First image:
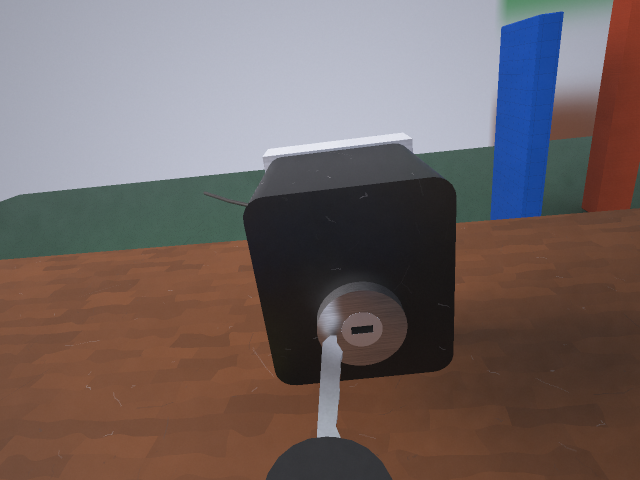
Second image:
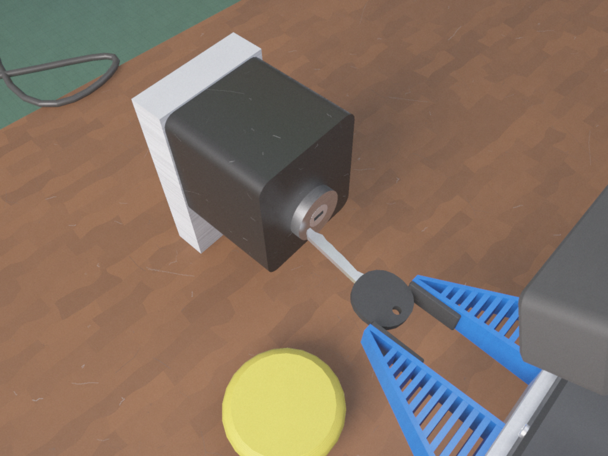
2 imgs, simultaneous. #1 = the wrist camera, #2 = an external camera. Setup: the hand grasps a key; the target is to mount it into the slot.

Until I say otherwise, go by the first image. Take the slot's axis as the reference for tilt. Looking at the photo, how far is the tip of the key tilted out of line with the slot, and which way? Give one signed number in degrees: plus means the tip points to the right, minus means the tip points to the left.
4°

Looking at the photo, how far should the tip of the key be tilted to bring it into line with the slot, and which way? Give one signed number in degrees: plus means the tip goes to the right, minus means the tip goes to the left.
-4°

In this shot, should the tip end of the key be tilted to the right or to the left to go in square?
It should be tilted to the left.

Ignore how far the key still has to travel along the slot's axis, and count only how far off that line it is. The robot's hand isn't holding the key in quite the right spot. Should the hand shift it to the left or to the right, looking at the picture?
It should shift it to the right.

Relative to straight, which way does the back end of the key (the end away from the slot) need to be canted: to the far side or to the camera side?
Camera side

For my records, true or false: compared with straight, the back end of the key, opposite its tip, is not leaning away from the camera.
False

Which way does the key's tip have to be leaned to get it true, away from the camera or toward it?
Away

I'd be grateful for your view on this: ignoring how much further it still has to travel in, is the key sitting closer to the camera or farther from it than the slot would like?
farther

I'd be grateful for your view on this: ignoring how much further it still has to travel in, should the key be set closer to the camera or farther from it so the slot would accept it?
closer

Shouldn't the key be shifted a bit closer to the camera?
Yes

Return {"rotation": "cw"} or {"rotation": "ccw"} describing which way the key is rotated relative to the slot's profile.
{"rotation": "cw"}

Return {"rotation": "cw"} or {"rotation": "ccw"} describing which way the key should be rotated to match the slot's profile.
{"rotation": "ccw"}

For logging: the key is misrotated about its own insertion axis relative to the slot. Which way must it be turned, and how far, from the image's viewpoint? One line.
counterclockwise 7 degrees
